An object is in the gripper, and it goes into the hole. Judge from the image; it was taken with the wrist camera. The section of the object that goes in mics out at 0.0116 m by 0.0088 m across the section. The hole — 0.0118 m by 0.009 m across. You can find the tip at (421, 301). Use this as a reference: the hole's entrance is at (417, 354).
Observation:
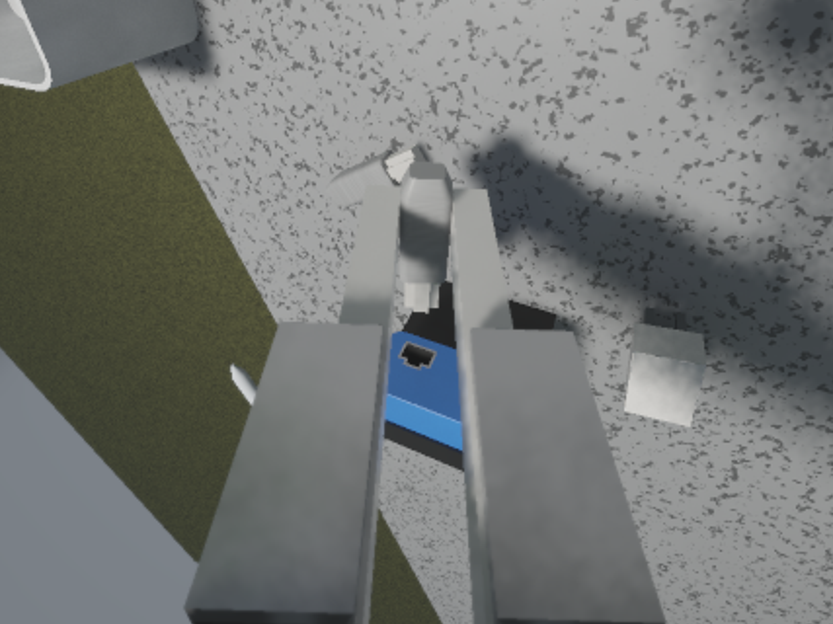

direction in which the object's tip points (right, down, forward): [-0.03, 0.83, 0.56]
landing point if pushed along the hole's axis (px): (418, 360)
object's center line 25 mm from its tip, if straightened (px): (423, 246)
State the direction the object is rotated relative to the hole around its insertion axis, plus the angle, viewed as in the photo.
counterclockwise, 21°
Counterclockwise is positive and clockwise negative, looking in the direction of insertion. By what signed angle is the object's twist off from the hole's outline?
+21°
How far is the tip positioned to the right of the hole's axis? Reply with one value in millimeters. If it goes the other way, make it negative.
0.4
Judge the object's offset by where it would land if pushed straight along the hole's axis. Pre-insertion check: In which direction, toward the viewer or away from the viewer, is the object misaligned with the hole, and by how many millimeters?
Toward the viewer, 3.1 mm
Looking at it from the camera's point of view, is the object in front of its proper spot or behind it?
front
